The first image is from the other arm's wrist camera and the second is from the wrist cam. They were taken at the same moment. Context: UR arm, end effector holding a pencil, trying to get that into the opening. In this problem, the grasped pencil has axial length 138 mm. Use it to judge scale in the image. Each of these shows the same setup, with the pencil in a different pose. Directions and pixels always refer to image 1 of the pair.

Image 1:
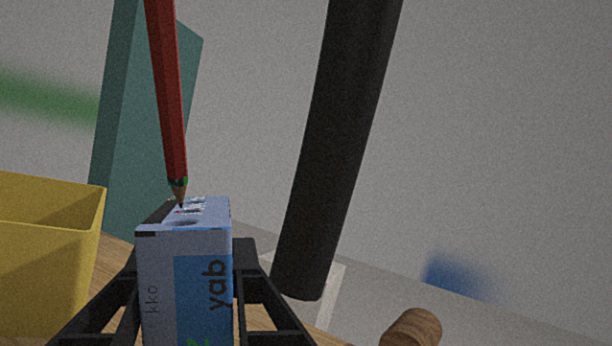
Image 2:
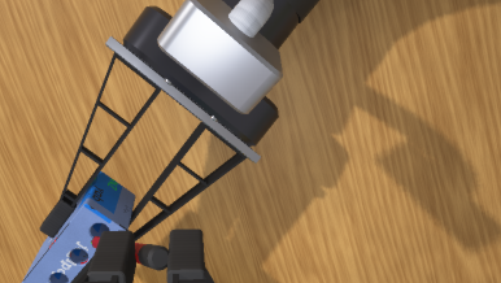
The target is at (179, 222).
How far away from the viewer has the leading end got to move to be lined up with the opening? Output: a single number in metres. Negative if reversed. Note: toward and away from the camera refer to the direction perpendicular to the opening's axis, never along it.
-0.0048
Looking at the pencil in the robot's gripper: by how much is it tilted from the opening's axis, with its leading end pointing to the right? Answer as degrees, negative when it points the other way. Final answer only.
3
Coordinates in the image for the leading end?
(181, 207)
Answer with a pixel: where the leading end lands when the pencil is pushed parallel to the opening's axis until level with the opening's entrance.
(181, 219)

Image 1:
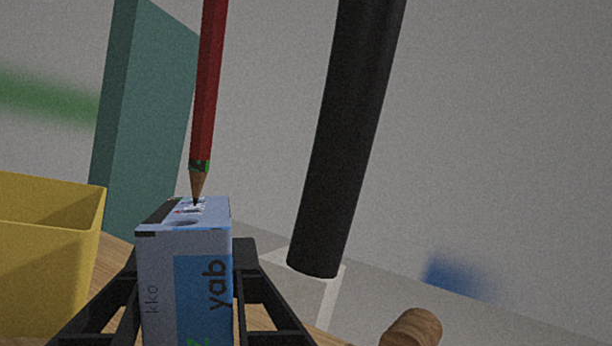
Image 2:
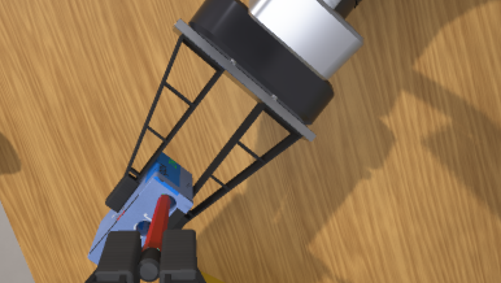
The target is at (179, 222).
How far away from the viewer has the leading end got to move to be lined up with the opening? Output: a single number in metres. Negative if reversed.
0.0066
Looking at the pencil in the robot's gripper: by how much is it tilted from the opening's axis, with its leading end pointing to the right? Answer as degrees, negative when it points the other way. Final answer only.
-7
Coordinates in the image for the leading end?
(194, 205)
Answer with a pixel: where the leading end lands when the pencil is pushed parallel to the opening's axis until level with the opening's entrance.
(195, 225)
